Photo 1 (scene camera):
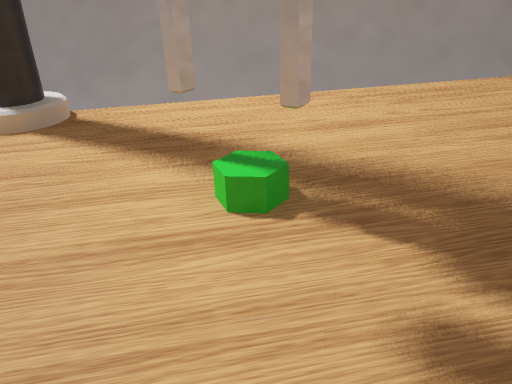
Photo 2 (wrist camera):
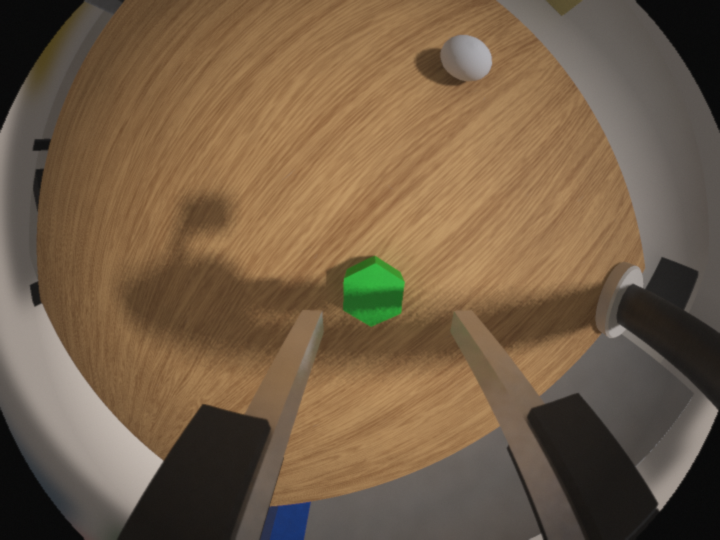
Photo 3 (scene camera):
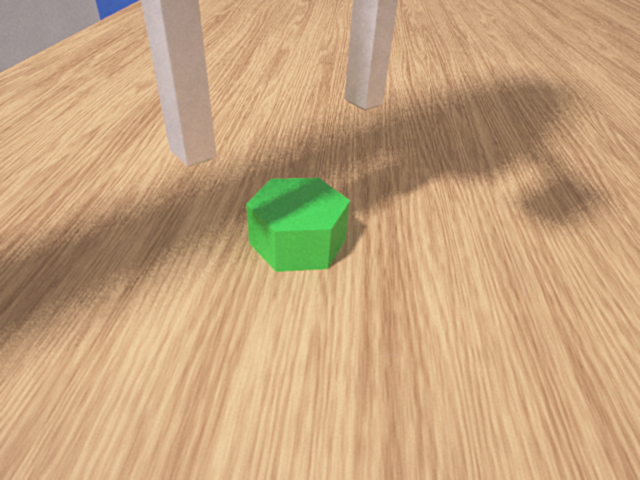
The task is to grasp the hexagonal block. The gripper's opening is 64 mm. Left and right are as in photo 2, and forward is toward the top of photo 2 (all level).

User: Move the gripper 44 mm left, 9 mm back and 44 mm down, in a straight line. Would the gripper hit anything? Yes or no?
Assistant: Yes
